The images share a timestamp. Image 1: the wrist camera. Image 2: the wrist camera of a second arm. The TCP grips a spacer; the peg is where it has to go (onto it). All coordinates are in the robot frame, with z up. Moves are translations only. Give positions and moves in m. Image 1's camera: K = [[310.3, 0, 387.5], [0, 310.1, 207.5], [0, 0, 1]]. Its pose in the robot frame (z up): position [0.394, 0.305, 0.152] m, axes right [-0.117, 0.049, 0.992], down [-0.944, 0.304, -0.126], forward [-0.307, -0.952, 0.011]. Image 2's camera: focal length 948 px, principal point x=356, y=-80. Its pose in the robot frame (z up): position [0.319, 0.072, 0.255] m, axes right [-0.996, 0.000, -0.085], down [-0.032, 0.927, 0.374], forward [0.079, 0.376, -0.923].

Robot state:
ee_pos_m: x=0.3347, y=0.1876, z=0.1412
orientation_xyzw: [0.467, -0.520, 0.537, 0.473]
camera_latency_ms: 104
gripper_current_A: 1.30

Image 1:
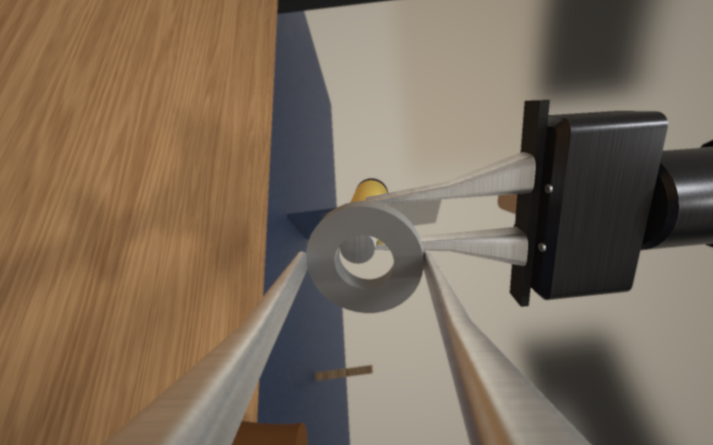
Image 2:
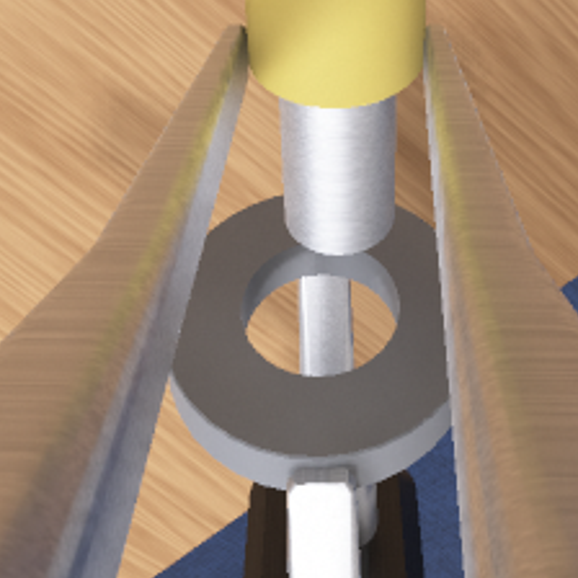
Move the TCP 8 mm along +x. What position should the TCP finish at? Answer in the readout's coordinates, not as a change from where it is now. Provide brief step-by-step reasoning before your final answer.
Now at x=0.3347, y=0.1876, z=0.1412
Move by x=0.0080, y=0.0000, z=0.0000
x: 0.3347 + 0.0080 = 0.3427
y: 0.1876 + 0.0000 = 0.1876
z: 0.1412 + 0.0000 = 0.1412
So: x=0.3427, y=0.1876, z=0.1412
